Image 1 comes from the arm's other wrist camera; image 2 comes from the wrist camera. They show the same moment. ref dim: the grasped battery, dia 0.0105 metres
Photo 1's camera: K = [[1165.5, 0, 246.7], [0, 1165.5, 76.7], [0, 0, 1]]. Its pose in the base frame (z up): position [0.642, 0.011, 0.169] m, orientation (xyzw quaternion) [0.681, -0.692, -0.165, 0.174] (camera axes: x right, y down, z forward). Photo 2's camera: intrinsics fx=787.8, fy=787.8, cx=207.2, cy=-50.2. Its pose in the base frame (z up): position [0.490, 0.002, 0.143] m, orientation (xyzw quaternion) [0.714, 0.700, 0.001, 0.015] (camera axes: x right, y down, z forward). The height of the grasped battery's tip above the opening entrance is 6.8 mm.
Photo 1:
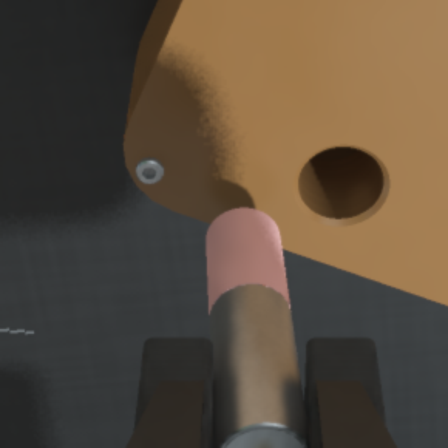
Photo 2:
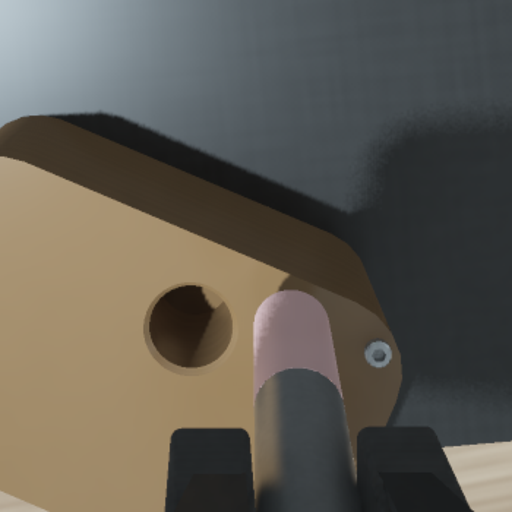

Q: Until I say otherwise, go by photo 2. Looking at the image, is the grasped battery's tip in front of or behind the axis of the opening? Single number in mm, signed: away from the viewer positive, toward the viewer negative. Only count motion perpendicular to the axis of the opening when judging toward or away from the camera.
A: -3.6
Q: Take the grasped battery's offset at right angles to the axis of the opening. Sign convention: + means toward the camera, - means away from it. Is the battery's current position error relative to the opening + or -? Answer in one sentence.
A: The error is +.
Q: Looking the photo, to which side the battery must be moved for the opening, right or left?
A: Left
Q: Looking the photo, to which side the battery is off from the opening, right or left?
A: Right
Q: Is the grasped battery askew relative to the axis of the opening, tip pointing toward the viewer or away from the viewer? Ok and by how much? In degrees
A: 2° toward
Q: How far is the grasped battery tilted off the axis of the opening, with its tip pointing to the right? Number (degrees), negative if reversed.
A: 2
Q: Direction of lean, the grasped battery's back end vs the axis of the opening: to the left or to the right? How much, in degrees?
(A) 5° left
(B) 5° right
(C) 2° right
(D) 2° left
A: D
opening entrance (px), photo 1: (341, 186)
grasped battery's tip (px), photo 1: (242, 238)
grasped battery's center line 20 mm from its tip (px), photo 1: (250, 325)
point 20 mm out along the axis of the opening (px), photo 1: (354, 270)
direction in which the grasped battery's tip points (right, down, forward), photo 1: [-0.05, -0.43, 0.90]
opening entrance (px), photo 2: (190, 329)
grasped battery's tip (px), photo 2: (291, 324)
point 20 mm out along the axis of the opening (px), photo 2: (184, 410)
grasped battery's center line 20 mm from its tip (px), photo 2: (300, 419)
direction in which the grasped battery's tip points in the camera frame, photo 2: [0.06, -0.07, 1.00]
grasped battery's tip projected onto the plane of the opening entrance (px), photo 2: (287, 302)
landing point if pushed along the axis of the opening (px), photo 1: (242, 210)
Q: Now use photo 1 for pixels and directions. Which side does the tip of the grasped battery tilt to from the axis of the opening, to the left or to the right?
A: left
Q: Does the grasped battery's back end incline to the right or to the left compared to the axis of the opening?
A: right
